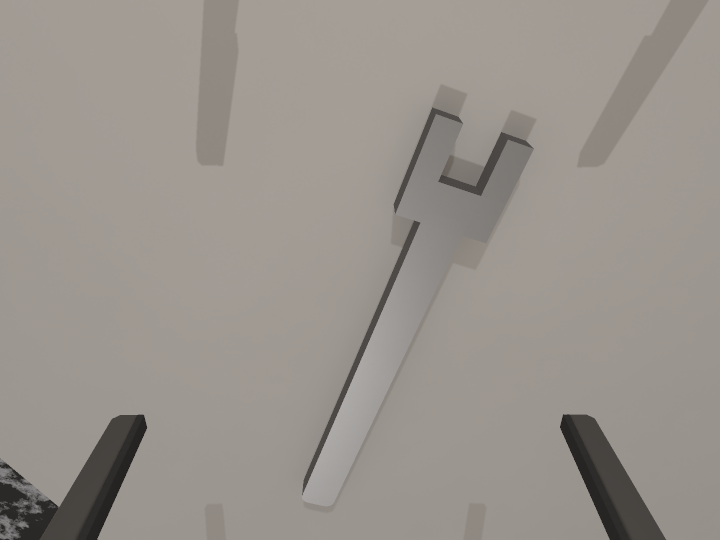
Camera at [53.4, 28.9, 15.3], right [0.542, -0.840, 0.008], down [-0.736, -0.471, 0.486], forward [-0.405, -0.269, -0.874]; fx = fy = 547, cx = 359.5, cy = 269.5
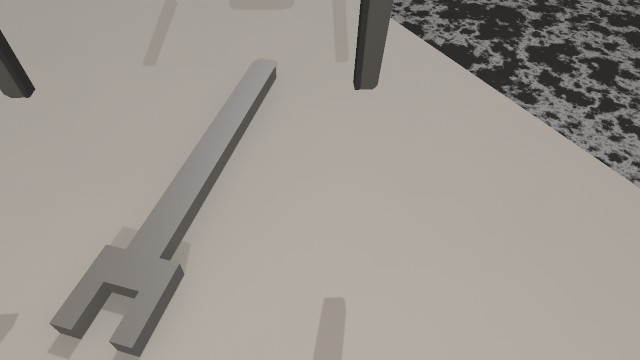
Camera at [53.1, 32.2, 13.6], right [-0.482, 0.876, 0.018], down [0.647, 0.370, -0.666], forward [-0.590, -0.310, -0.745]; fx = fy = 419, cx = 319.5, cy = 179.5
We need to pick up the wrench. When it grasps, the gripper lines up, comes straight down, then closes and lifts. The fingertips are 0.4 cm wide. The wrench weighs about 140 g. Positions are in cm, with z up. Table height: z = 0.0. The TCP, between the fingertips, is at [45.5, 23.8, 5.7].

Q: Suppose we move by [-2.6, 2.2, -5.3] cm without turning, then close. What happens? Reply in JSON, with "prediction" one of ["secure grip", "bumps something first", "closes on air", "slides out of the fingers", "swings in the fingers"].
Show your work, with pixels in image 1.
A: Open fingertips: [106, 326] and [404, 326]
Their height above the table: 0.4 cm
Way in: a finger hits the wrench at [405, 337].
Answer: {"prediction": "bumps something first"}

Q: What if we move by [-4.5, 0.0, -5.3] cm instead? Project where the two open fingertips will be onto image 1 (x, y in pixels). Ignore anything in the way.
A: [147, 391] and [424, 391]
